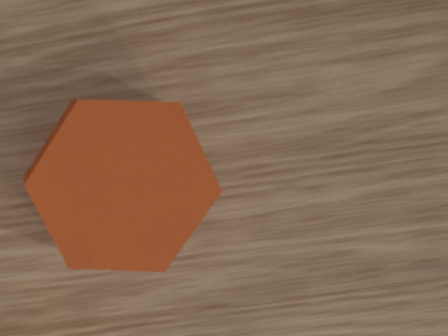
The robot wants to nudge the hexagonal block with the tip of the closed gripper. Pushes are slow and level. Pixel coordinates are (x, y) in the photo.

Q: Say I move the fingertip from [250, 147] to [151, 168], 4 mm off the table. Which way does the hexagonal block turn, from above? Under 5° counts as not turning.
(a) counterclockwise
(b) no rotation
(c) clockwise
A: b
